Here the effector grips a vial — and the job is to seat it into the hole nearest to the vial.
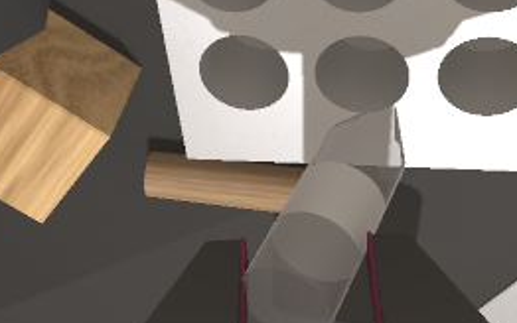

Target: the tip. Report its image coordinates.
(387, 109)

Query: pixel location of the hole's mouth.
(361, 75)

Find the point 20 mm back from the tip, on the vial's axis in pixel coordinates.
(350, 180)

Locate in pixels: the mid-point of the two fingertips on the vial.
(306, 248)

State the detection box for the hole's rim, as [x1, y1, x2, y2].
[314, 36, 409, 112]

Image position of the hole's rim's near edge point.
(366, 36)

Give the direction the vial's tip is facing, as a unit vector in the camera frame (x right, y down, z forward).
[0.42, -0.61, 0.67]

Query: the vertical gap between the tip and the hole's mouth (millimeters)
10

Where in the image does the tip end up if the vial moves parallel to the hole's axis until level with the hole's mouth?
(391, 77)

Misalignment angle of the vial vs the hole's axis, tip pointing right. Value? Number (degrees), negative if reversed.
13.4

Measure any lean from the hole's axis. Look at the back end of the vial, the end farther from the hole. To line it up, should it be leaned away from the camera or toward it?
Toward it

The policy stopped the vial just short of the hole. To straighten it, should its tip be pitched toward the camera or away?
Its tip should be pitched away from the camera.
